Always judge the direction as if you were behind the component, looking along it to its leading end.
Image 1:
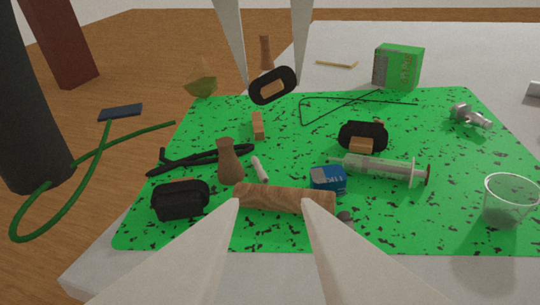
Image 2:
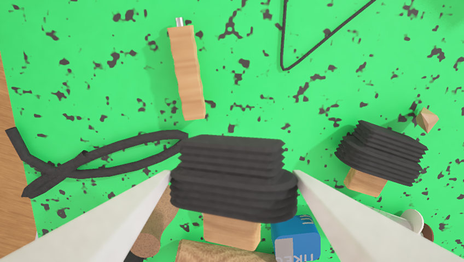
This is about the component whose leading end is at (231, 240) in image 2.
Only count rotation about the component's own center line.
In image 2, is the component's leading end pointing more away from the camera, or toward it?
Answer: Away
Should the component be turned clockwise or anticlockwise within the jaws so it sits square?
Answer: Anticlockwise
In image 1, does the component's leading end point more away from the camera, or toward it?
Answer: Toward
